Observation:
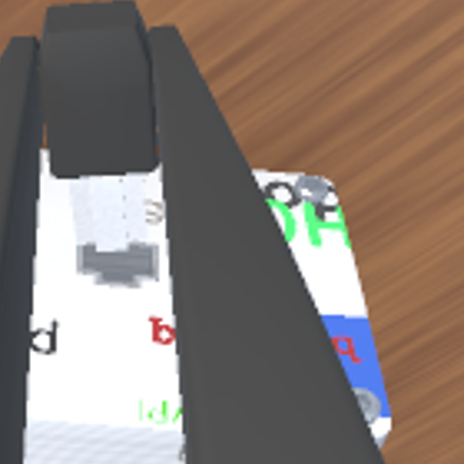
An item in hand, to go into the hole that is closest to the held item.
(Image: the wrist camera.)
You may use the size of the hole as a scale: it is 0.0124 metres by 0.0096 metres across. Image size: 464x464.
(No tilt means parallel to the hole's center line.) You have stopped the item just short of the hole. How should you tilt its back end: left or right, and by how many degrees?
Right, 12°

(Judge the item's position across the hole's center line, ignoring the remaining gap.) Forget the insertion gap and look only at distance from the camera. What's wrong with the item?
Too close to the camera.

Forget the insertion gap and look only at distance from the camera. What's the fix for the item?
Move it away from the camera.

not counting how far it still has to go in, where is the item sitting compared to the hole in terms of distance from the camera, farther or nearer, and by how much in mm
nearer, 3.5 mm

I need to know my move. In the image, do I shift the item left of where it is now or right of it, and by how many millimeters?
Right of it, 1.7 mm

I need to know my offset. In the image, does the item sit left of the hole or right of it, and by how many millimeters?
Left of it, 1.7 mm

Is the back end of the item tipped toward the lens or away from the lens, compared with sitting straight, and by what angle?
Away from the lens, 2°

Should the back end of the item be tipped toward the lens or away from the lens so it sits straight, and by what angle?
Toward the lens, 2°

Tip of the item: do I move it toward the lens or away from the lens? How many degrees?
Away from the lens, 2°
